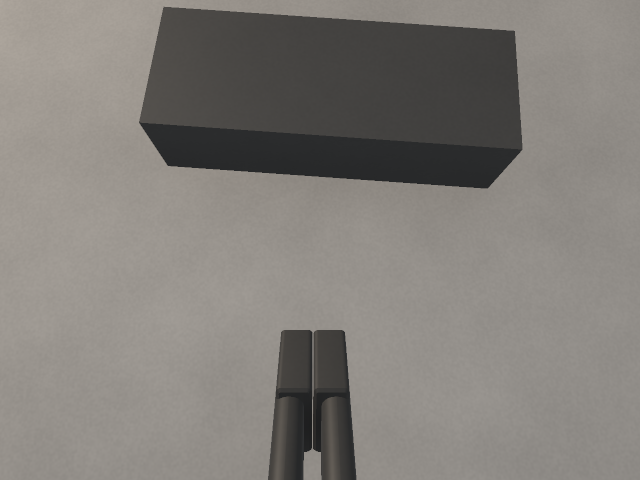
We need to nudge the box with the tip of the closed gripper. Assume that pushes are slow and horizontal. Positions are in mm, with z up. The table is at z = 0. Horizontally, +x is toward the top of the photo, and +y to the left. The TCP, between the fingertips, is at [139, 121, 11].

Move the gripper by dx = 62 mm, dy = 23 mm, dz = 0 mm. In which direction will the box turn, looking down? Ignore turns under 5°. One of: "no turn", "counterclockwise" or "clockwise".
clockwise
